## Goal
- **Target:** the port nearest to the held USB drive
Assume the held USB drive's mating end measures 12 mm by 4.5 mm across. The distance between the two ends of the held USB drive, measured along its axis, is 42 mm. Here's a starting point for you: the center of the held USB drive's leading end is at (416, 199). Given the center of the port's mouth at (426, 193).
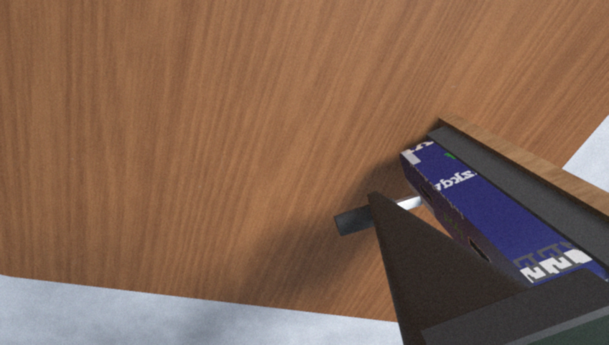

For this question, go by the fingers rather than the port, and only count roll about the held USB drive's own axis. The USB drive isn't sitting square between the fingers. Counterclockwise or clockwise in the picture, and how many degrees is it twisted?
Counterclockwise, 24°
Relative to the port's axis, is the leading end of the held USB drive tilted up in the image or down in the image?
down
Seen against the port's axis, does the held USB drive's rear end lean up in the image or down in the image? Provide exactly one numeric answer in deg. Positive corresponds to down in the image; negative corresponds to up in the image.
-5
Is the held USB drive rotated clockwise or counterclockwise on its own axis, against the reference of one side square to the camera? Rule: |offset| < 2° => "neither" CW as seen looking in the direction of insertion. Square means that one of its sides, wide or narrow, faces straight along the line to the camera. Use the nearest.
clockwise
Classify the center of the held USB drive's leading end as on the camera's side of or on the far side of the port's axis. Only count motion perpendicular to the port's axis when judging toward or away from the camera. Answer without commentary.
camera's side
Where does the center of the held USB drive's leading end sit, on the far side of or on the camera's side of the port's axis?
camera's side
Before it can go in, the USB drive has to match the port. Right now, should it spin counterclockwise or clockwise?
clockwise
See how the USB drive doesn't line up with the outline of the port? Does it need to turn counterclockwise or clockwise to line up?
clockwise
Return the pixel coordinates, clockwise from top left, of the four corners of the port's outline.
(419, 184), (431, 196), (433, 203), (421, 190)
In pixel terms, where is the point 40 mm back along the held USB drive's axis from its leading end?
(340, 225)
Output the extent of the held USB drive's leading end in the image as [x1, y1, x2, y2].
[410, 195, 423, 204]
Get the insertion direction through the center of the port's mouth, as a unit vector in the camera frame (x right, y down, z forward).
[0.91, -0.41, -0.09]
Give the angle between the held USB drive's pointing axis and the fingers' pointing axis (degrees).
87°
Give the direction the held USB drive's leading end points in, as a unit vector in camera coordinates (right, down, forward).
[0.95, -0.31, 0.00]
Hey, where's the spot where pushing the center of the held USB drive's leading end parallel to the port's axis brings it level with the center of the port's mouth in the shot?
(430, 193)
